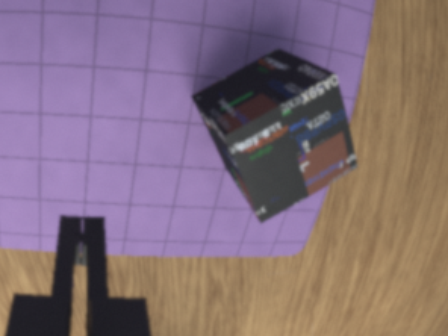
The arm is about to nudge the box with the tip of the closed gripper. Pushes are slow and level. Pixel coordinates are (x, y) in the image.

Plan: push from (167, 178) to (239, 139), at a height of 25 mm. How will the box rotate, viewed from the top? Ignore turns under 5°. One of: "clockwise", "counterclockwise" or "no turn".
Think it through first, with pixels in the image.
In the image, it goes mostly right.
The center of mass is at (273, 128). Projected to the push's height, it's at (267, 123).
The push's line passes through the center of mass.
Pushing right, through the center of mass, slides it with almost no turn.
Answer: no turn
